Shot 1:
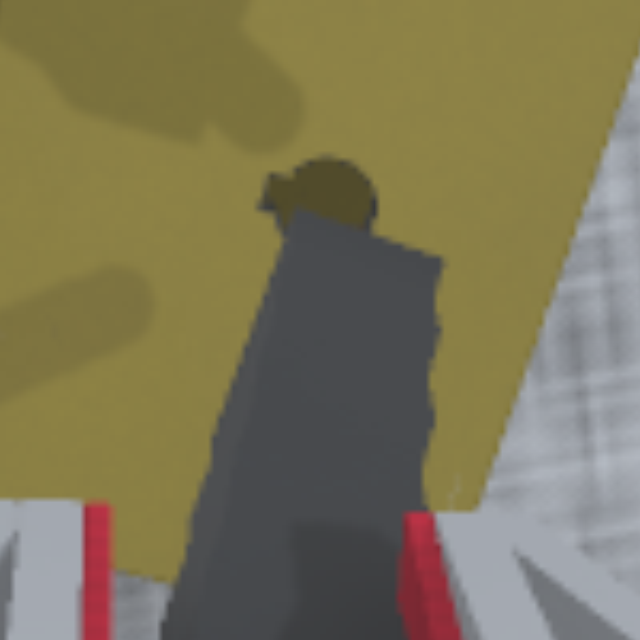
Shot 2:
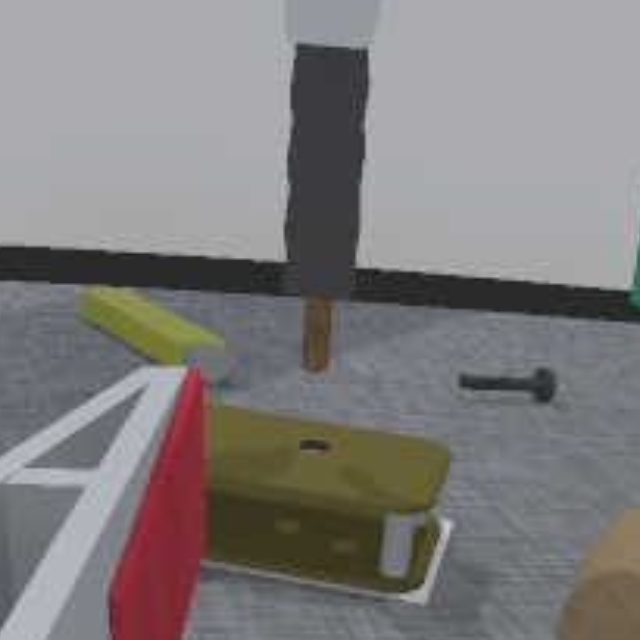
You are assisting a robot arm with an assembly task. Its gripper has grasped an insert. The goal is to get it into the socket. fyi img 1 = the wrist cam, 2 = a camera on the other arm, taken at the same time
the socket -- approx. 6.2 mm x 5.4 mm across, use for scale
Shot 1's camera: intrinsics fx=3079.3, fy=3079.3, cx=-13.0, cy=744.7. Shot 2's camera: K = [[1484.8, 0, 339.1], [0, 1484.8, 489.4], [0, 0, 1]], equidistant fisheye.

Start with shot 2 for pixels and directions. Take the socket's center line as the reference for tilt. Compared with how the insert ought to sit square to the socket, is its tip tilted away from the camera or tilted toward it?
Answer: Away from the camera
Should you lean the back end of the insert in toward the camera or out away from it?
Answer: away
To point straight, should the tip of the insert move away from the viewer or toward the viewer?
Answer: toward
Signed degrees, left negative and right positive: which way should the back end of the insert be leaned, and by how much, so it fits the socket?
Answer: +3°
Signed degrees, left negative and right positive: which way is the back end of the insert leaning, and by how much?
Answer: -3°
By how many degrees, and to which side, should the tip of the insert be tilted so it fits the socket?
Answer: 3° to the left
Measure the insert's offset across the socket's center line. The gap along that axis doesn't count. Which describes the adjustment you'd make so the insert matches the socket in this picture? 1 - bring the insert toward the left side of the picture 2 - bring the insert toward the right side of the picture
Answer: 2
